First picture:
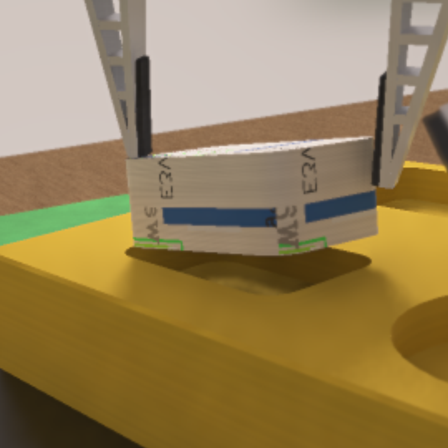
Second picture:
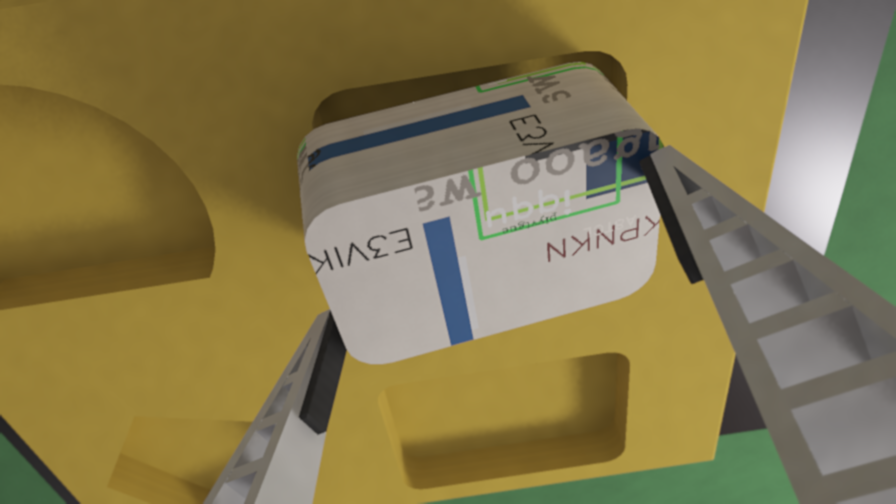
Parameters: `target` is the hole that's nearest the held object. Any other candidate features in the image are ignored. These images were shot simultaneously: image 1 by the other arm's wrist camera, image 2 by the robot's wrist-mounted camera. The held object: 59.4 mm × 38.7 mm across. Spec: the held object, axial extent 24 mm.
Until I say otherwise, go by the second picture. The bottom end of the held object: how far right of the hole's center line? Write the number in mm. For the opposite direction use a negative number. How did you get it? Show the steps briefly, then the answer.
Leading end at (463, 179), hole at (476, 164)
Gap along the axis ≈ 5.1 mm
Pushed straight in, it lands at (461, 166)
Its miss has a component of 15.5 px left
Scale that way ≈ 4.89 px/mm
Offset = 15.5 / 4.89 = 3.2 mm
Answer: -3.2

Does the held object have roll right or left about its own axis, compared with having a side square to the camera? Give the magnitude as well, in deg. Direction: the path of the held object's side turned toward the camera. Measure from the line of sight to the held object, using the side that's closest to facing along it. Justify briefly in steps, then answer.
Across its leading end, its midline runs from (317, 217) to (605, 142)
Square to the camera, that would run from (328, 238) to (602, 119)
So it's rolled about 11° right
Answer: Right, 11°

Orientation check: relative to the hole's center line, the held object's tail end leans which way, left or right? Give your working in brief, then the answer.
Leading end at (463, 179)
20 mm back along its center line: (490, 243)
If it were straight, that would be at (474, 240)
The difference has a component of 15.0 px right
At about 5.71 px/mm, that's 15.0 / 5.71 = 2.6 mm
Its tail end leans asin(2.6 / 20) = 7° that way, so its leading end points left
Answer: Right

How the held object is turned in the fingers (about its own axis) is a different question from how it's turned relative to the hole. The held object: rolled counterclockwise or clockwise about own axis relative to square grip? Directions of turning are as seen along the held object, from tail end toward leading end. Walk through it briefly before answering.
Across its leading end, its midline runs from (317, 217) to (605, 142)
Square in the fingers, that would run from (346, 258) to (592, 92)
So it's rolled about 24° clockwise
Answer: Clockwise

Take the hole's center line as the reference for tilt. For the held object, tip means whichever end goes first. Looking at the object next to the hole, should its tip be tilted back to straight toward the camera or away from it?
Its tip should be tilted back away from the camera.

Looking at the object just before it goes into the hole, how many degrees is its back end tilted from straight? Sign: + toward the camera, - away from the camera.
-4°

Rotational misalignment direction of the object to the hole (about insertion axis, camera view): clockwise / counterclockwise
counterclockwise
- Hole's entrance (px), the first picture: (242, 255)
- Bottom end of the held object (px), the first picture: (249, 239)
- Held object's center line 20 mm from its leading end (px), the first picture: (244, 164)
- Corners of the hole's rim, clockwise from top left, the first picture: (113, 251), (219, 221), (385, 259), (272, 300)
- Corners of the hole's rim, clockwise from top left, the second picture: (301, 96), (629, 43), (622, 220), (351, 263)
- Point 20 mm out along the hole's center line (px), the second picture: (489, 220)
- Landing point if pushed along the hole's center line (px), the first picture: (250, 257)

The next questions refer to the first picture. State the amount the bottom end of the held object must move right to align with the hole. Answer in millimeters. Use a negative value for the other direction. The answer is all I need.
-2.2

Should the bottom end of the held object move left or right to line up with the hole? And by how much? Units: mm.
Left, 2.2 mm

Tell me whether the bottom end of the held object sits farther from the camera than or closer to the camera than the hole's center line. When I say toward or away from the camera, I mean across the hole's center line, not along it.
Closer

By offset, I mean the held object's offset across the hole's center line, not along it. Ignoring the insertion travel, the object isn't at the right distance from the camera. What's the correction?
Move it farther from the camera.
